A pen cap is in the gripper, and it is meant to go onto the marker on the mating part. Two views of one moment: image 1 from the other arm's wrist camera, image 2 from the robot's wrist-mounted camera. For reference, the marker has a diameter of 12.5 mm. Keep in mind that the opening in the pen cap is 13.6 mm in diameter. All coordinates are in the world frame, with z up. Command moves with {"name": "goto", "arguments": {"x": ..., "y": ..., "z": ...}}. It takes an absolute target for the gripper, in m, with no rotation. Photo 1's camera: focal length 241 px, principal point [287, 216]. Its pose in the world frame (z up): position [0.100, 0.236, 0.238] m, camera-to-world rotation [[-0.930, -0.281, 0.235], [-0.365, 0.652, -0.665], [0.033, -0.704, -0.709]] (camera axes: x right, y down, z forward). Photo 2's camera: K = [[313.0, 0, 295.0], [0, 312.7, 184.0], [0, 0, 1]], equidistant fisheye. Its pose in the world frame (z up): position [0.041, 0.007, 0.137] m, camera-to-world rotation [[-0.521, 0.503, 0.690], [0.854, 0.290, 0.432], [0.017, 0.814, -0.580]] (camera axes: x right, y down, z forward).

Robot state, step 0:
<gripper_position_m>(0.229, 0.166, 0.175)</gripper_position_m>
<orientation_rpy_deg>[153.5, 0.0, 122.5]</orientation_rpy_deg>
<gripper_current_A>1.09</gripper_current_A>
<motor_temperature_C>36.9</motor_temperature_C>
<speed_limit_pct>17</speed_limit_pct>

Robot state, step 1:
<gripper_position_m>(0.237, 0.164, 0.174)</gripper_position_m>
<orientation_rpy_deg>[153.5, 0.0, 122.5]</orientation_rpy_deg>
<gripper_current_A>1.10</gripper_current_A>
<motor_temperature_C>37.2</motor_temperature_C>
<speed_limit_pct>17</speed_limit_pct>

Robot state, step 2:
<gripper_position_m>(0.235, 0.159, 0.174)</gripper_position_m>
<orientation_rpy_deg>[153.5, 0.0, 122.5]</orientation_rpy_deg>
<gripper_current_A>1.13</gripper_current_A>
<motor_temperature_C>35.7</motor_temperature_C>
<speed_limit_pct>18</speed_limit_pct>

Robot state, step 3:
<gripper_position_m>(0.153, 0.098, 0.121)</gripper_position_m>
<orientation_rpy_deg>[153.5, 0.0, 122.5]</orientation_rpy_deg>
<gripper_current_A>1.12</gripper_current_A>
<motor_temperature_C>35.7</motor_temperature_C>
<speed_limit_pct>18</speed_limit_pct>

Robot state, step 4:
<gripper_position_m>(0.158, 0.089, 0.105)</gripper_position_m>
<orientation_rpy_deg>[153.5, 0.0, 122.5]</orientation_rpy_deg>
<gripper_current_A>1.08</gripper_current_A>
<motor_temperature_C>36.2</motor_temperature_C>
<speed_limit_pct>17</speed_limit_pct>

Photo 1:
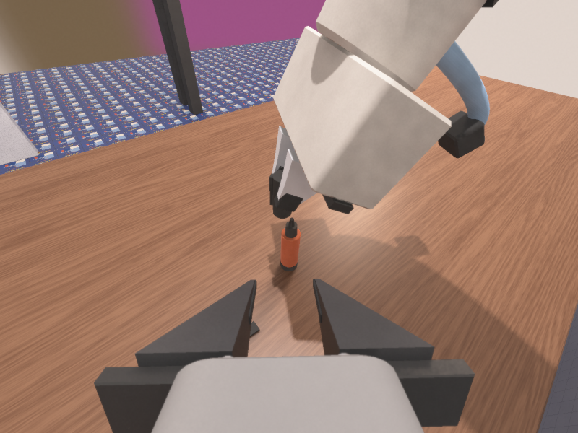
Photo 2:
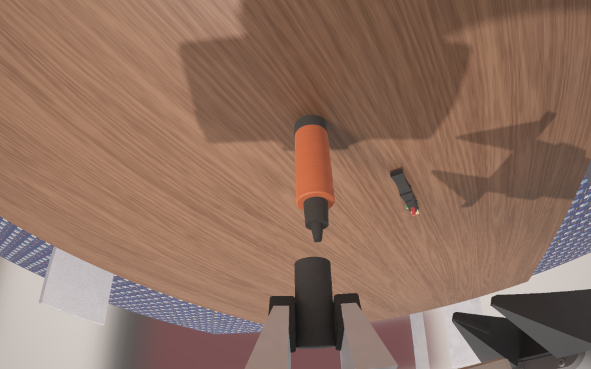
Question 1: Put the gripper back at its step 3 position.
{"name": "goto", "arguments": {"x": 0.153, "y": 0.098, "z": 0.121}}
